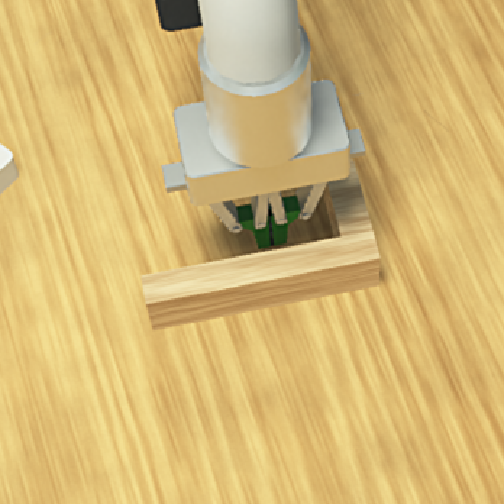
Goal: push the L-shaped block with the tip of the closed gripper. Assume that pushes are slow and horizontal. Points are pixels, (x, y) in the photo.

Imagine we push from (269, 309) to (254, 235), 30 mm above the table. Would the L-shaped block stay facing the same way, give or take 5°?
No
